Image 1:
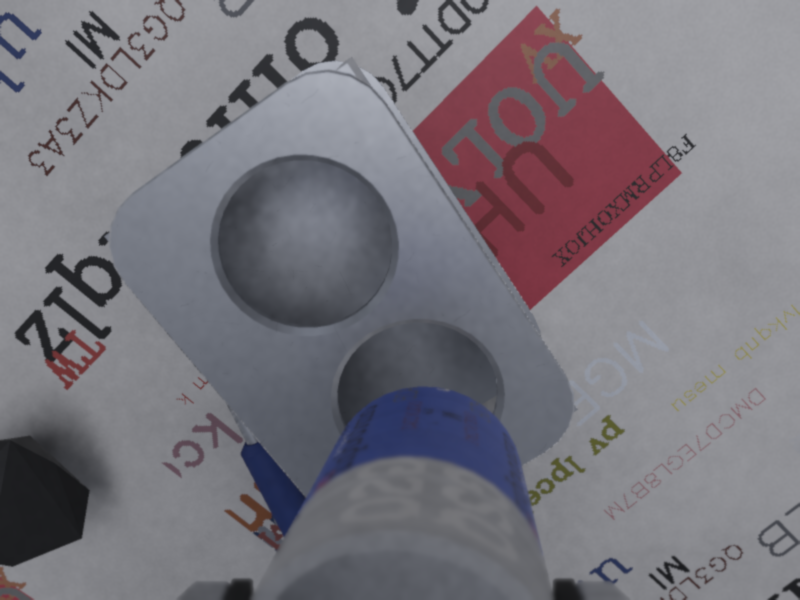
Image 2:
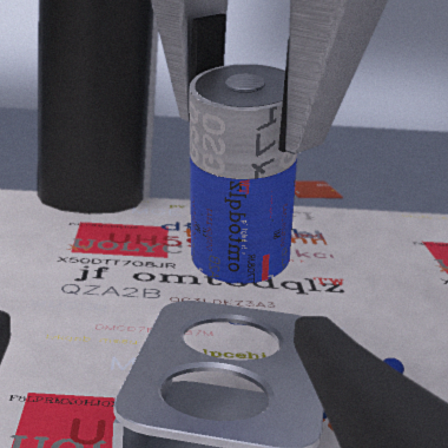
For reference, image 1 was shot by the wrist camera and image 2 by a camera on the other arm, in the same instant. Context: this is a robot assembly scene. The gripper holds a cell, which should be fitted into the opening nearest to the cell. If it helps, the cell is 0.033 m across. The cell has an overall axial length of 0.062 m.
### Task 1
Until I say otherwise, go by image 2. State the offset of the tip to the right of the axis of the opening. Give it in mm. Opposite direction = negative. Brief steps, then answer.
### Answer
Tip at (240,255), opening at (231,335)
Gap along the axis ≈ 30.2 mm
Pushed straight in, it lands at (232,336)
Its miss has a component of 0.7 px to the right
Scale that way ≈ 2.88 px/mm
Offset = 0.7 / 2.88 = 0.2 mm
Answer: +0.2
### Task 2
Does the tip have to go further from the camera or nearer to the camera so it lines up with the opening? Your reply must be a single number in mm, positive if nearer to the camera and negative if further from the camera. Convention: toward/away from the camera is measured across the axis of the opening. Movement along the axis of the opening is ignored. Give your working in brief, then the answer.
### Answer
Image 2: tip at (240,255), opening at (231,335)
Image 1: tip at (425,480), opening at (418,400)
Let g be the gap along the axis, d the offset away from image 2's camera, and s the offset to the right in image 2
s ≈ 0.2 mm
In image 2 it looks 27.1 mm out along the axis: 0.9 g + 0.43 d = 27.1
In image 1 it looks -0.3 mm across the axis (right is positive): 0.54 d - 0.84 s = -0.3
Solving: g = 30.2 mm, d = -0.2 mm
Answer: -0.2
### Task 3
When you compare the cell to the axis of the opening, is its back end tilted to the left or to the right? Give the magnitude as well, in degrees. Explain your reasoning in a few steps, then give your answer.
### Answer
Tip at (240,255)
50 mm back along its center line: (244,119)
If it were straight, that would be at (255,106)
The difference has a component of 9.5 px to the left
At about 3.27 px/mm, that's 9.5 / 3.27 = 2.9 mm
Its back end leans asin(2.9 / 50) = 3° that way, so its tip points to the right
Answer: Left, 3°
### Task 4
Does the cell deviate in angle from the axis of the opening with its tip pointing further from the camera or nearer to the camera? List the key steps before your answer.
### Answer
If it were straight, the cell would be seen about 70° from end-on
It's seen about 55° from end-on
Its back end leans 70 - 55 = 15° nearer to the camera, so its tip points further from the camera
Answer: Further
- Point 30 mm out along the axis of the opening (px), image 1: (427,479)
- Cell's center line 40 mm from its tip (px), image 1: (410,593)
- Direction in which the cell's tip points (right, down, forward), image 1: [0.07, -0.11, 0.99]
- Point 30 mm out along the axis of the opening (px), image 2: (239,255)
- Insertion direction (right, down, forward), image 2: [-0.05, 0.92, 0.39]
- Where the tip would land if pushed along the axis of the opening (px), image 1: (416,400)
